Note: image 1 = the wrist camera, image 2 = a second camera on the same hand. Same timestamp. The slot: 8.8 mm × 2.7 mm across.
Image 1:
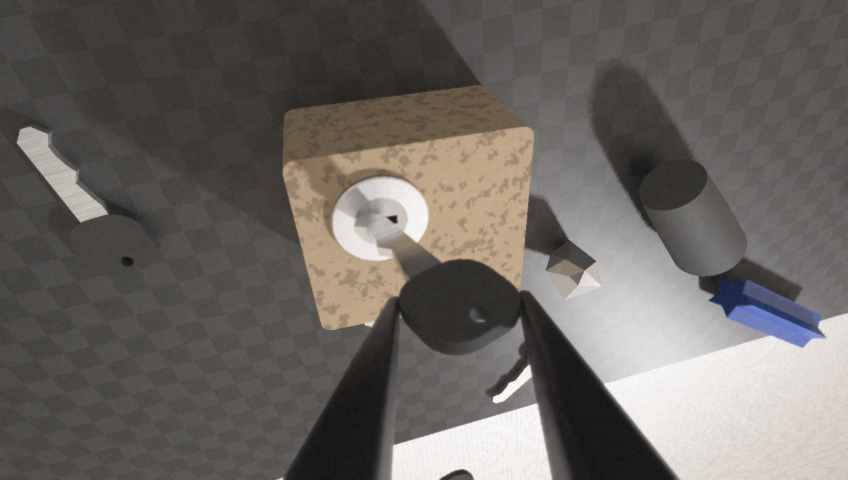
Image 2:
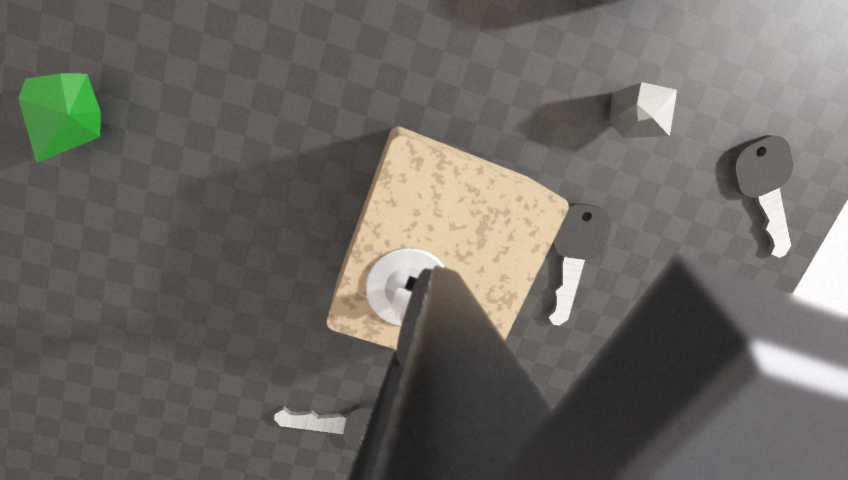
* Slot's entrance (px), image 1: [381, 221]
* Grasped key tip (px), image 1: [362, 219]
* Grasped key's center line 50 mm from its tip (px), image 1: [490, 329]
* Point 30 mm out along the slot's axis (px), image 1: [403, 294]
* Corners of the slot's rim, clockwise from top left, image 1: [364, 220], [397, 214], [397, 223], [365, 228]
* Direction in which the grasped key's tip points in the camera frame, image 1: [-0.57, -0.44, 0.69]
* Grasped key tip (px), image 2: [396, 301]
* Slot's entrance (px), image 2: [408, 289]
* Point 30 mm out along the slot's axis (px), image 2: [413, 337]
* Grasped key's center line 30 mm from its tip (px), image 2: [412, 311]
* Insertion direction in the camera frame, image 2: [-0.08, -0.30, 0.95]
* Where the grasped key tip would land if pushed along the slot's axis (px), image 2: [396, 300]
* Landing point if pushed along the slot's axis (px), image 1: [362, 218]
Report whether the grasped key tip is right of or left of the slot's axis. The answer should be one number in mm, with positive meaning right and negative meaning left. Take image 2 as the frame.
-3.9
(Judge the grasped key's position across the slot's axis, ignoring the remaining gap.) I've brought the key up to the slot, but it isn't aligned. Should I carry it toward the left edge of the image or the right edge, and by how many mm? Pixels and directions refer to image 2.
The right edge, 3.9 mm
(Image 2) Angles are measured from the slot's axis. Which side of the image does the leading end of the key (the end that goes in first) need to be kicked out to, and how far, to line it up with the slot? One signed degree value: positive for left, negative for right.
-8°
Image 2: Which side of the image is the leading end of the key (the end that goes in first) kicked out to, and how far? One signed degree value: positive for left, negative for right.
8°
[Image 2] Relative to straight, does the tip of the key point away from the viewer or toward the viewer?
away
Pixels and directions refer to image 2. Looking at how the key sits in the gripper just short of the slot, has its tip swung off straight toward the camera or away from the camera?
Its tip has swung 20° away from the camera.
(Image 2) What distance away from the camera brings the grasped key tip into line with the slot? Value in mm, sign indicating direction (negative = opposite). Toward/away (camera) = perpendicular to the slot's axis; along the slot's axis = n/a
-3.4
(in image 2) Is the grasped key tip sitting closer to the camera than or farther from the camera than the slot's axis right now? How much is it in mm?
Farther, 3.4 mm
